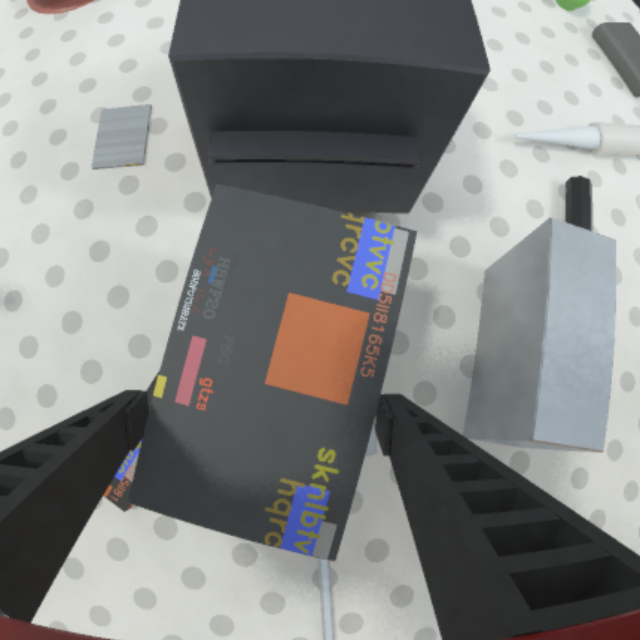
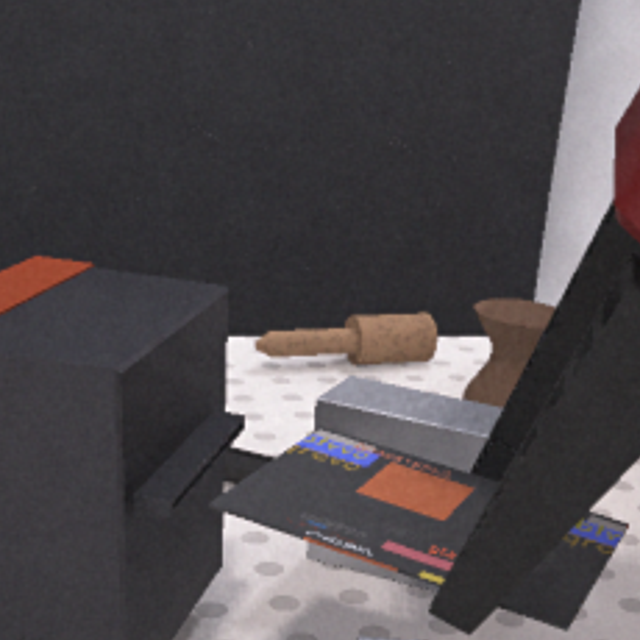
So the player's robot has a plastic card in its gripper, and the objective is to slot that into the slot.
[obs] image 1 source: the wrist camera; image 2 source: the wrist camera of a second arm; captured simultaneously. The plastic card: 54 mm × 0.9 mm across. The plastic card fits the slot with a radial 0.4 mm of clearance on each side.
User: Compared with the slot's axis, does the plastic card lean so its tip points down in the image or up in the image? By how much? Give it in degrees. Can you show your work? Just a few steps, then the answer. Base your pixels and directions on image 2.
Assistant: Tip at (268, 463)
50 mm back along its center line: (455, 524)
If it were straight, that would be at (469, 493)
The difference has a component of 33.0 px down in the image
At about 4.19 px/mm, that's 33.0 / 4.19 = 7.9 mm
Its tail end leans asin(7.9 / 50) = 9° that way, so its tip points up in the image
So: Up, 9°
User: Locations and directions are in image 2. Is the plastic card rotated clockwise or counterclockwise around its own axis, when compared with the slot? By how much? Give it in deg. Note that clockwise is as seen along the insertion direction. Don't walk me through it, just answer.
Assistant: Counterclockwise, 2°
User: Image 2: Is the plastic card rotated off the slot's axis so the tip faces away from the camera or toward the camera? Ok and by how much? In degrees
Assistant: Away, 12°
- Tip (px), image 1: (315, 205)
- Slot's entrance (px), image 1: (315, 161)
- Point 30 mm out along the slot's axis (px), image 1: (315, 264)
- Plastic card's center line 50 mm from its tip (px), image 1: (265, 395)
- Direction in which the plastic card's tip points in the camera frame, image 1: [0.25, -0.96, 0.12]
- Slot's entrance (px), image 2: (211, 462)
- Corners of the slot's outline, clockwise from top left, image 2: (243, 422), (243, 427), (173, 509), (173, 502)
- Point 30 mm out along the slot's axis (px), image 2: (330, 479)
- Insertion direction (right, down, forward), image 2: [-0.99, -0.15, 0.05]
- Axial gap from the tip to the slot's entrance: 14.4 mm
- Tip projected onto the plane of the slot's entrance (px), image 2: (211, 454)
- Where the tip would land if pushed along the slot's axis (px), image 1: (315, 157)
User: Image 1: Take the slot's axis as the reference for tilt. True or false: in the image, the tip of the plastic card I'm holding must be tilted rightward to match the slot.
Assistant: False
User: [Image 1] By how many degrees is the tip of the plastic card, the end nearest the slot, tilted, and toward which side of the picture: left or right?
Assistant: 14° to the right
